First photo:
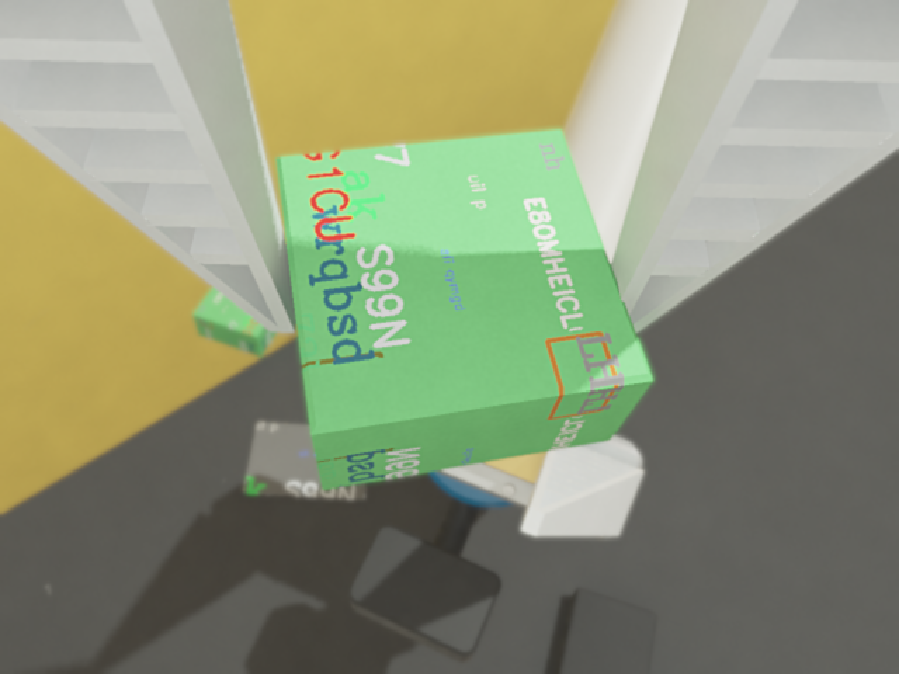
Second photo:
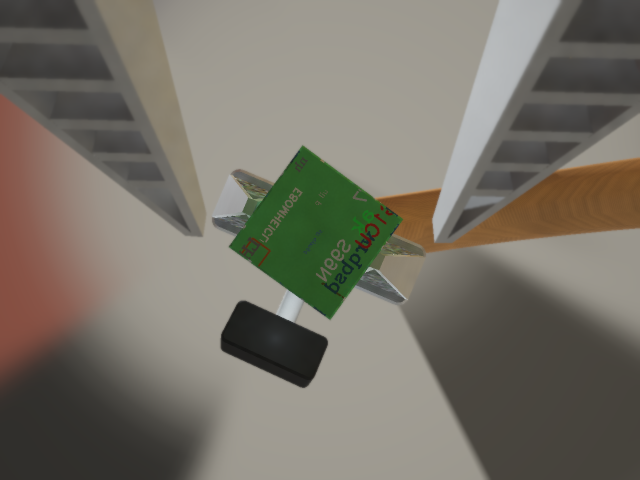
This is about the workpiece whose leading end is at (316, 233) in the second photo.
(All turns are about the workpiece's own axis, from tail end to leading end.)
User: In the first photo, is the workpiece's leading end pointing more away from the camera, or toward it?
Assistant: Away
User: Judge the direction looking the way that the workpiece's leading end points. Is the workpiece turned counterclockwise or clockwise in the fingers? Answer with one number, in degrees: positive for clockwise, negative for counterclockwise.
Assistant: -13
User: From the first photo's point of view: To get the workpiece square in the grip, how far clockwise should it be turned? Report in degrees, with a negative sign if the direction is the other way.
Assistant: 13
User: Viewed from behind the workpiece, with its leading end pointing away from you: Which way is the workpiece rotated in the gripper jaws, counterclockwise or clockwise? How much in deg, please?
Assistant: Counterclockwise, 13°
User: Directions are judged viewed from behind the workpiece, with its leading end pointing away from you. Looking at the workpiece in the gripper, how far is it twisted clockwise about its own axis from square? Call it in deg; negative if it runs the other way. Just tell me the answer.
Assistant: -13
